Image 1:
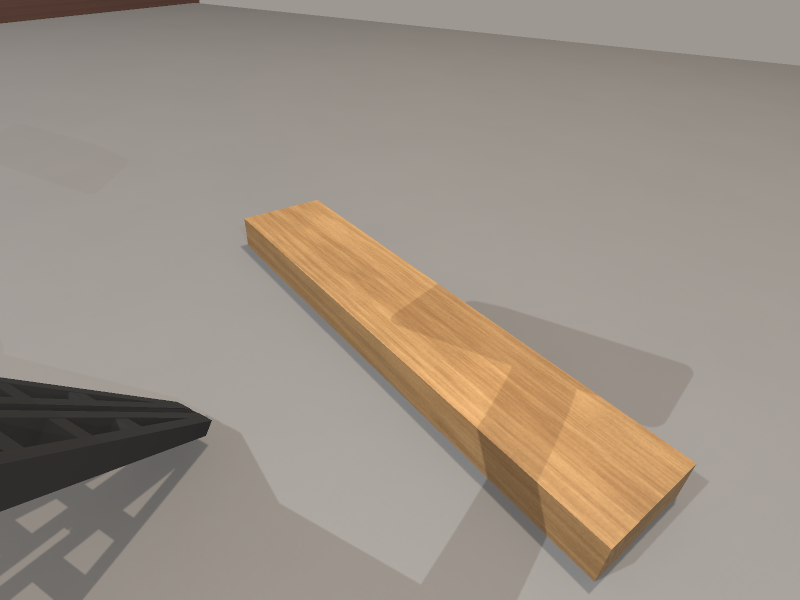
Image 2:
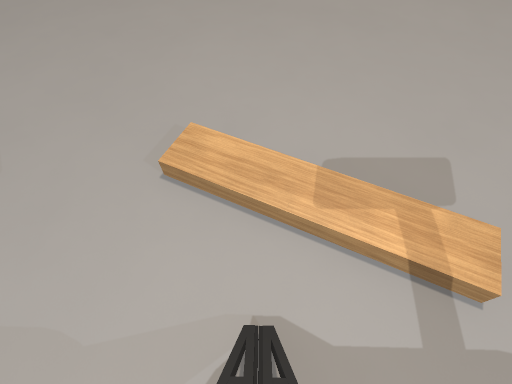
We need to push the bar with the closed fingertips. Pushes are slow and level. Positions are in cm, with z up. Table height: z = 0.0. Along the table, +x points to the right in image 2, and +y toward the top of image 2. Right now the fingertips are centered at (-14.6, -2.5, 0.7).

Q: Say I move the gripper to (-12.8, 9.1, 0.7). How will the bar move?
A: It slides, and turns clockwise by about 35° (seen from above).
